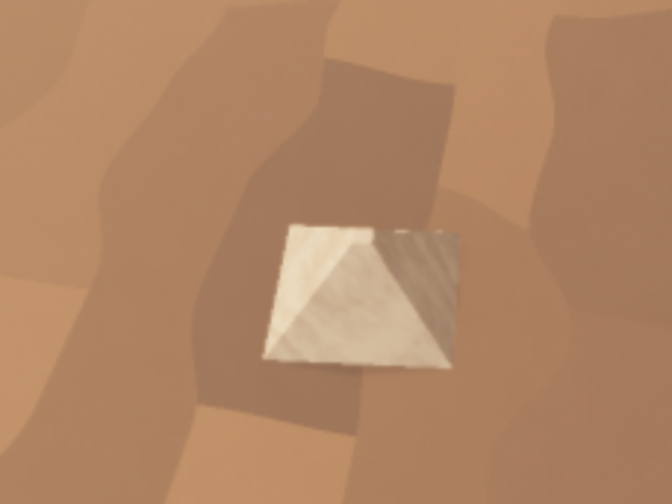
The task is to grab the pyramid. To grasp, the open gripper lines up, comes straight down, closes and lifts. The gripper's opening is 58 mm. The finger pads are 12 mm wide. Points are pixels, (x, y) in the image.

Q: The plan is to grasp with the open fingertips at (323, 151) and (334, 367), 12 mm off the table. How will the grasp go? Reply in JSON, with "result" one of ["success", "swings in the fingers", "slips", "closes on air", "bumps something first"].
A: {"result": "slips"}
